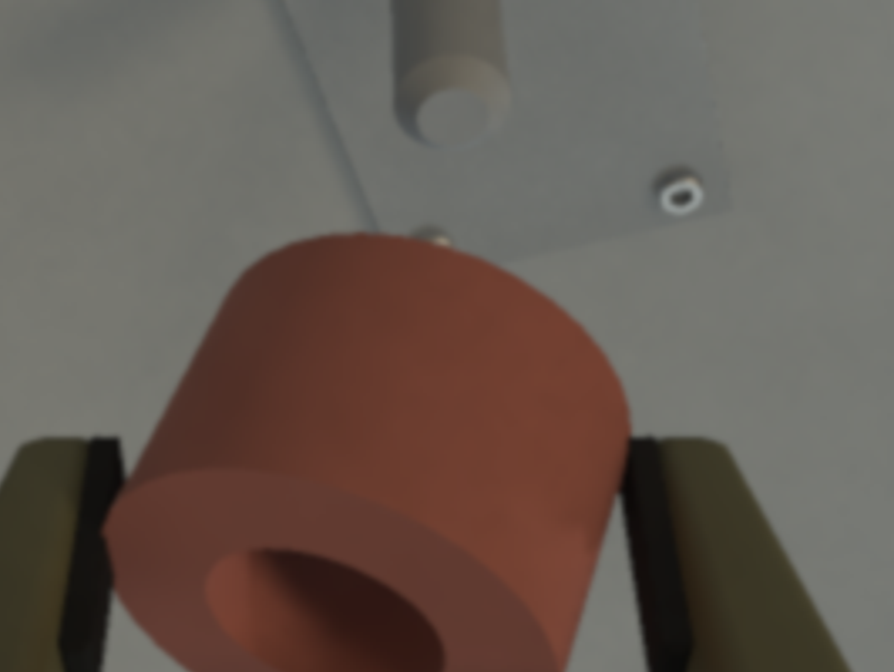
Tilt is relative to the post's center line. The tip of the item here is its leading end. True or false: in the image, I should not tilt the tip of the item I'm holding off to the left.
False
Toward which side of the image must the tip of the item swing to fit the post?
Left
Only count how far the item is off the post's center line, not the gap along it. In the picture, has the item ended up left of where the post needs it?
Yes
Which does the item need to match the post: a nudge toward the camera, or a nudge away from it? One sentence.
It needs a nudge away from the camera.
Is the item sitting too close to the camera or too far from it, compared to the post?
Too close
